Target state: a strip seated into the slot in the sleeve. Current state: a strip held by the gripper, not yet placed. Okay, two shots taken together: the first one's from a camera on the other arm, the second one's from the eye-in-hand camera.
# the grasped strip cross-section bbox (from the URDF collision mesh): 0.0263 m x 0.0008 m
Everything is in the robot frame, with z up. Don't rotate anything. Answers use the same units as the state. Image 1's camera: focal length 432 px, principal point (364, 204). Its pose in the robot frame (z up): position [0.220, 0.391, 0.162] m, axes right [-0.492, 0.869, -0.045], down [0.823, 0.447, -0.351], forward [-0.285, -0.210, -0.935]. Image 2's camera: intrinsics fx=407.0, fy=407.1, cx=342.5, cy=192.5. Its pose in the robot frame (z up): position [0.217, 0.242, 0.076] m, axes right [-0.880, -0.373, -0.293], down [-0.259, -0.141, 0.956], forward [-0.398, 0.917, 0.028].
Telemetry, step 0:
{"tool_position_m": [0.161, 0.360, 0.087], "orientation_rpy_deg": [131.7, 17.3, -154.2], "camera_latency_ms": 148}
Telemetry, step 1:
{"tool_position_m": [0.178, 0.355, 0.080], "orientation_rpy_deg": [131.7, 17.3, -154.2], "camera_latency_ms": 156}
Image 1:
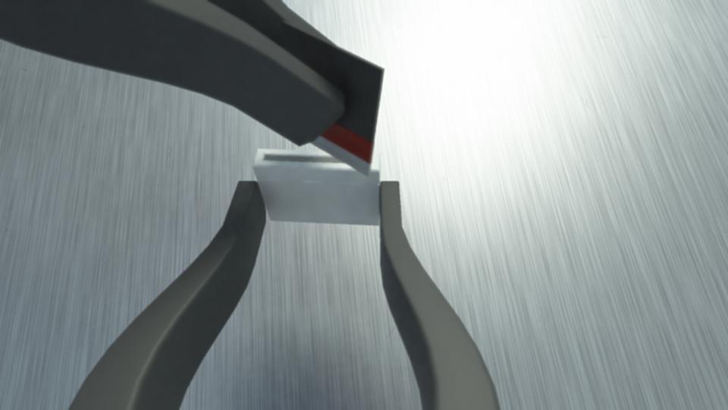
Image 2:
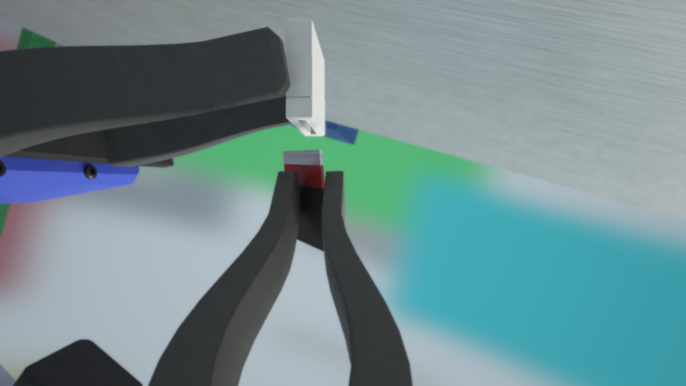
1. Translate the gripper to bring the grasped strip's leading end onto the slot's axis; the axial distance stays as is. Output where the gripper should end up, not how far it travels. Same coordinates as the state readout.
[0.177, 0.351, 0.079]
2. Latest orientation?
[131.7, 17.3, -154.2]
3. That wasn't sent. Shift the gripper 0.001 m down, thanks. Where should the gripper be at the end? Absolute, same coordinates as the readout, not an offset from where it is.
[0.178, 0.355, 0.079]
